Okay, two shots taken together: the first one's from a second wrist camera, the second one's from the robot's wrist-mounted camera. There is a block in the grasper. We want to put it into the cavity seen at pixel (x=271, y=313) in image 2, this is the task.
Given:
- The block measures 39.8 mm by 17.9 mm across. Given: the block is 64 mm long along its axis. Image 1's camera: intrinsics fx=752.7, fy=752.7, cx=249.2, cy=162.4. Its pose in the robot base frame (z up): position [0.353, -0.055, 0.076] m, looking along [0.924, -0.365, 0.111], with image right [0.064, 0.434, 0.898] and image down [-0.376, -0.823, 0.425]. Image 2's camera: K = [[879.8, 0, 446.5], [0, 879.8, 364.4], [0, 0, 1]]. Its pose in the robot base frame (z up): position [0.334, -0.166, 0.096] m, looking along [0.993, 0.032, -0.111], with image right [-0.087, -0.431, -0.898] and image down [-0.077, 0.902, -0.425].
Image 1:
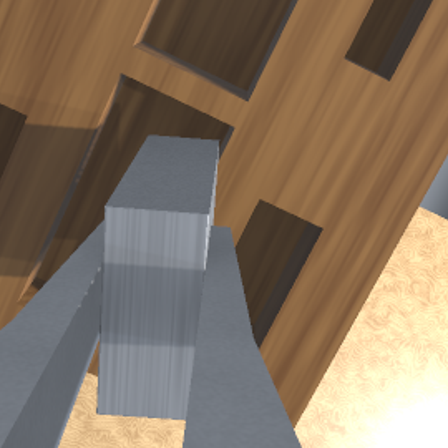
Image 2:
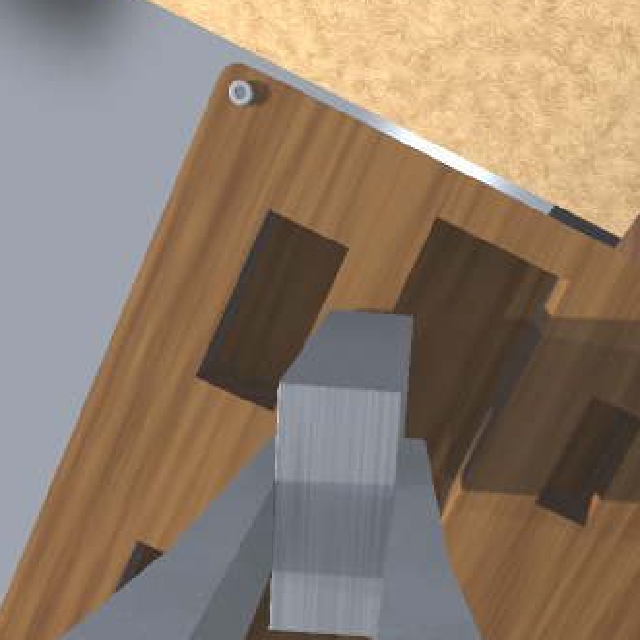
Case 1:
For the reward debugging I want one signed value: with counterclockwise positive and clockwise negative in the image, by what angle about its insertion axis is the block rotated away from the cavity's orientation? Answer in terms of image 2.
21°
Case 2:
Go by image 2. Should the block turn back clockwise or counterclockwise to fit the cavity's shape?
clockwise
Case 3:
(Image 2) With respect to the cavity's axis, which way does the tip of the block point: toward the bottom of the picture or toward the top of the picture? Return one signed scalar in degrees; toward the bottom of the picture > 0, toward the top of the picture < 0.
0
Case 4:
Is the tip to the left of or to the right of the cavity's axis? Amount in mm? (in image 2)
20.4 mm right
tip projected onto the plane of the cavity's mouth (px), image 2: [366, 399]
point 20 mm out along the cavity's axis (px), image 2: [252, 331]
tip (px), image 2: [366, 401]
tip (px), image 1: [179, 212]
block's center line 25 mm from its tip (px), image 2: [356, 436]
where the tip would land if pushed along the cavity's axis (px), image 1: [179, 210]
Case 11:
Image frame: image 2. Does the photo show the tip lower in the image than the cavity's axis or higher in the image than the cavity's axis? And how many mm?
19.3 mm lower
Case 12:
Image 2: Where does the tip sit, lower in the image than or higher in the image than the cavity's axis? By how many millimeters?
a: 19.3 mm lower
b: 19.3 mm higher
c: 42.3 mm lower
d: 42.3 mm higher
a
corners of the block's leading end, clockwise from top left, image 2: [330, 309], [413, 315], [400, 488], [321, 482]
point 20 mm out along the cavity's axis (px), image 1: [259, 310]
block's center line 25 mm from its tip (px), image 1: [170, 244]
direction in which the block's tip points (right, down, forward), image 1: [-0.01, -0.23, 0.97]
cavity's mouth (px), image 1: [257, 279]
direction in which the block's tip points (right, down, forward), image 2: [-0.01, -0.23, 0.97]
